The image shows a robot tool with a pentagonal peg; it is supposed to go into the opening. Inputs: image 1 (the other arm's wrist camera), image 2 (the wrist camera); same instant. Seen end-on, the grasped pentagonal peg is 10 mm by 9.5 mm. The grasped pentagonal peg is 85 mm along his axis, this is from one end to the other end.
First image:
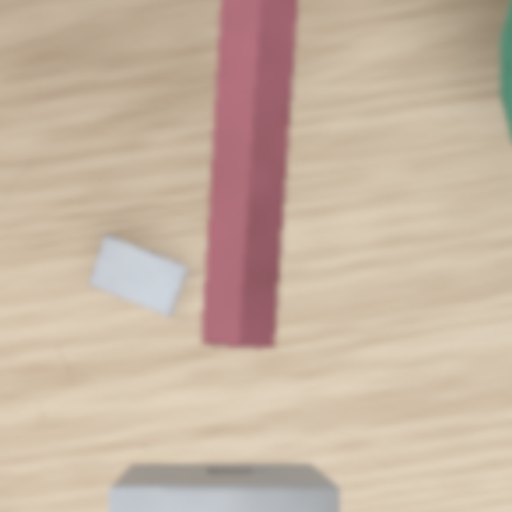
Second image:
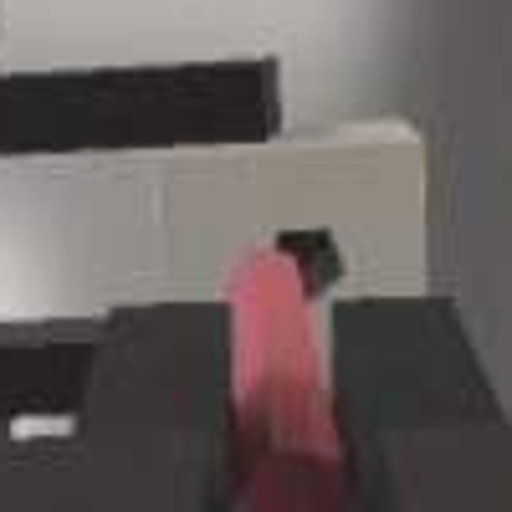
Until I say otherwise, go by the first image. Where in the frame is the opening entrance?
(241, 470)
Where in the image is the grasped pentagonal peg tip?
(237, 346)
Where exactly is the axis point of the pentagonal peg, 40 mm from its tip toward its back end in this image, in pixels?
(256, 36)
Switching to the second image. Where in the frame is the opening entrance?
(305, 264)
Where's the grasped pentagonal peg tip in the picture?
(264, 281)
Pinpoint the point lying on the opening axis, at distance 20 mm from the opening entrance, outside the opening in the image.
(309, 287)
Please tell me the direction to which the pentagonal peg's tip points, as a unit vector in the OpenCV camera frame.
[-0.01, -0.26, 0.97]
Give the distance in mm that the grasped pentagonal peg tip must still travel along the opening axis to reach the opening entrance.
17.4 mm
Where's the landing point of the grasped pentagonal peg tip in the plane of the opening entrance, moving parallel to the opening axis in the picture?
(263, 261)
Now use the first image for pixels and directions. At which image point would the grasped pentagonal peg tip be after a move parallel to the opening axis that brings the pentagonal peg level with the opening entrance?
(237, 474)
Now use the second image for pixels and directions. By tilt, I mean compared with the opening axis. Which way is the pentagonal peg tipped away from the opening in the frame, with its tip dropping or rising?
rising
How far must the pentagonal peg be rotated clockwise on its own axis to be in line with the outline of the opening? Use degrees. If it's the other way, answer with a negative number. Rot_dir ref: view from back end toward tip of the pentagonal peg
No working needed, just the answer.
-17
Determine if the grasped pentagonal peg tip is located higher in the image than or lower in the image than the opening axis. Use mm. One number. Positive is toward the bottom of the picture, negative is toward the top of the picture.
-0.4
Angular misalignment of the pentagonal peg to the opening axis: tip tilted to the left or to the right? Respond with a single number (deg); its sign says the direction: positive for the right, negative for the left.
-2
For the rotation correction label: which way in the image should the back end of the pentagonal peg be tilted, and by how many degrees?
Left, 2°
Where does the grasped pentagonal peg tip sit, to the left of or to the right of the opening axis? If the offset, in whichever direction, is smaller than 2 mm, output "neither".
left
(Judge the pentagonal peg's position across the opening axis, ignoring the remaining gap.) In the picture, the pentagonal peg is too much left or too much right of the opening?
Too much left
